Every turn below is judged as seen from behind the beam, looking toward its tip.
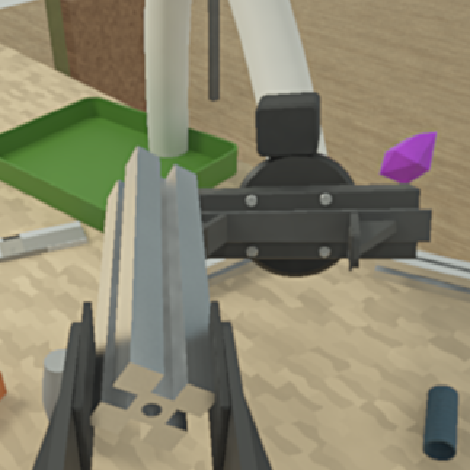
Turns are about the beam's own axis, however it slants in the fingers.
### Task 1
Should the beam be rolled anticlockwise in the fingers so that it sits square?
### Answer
yes
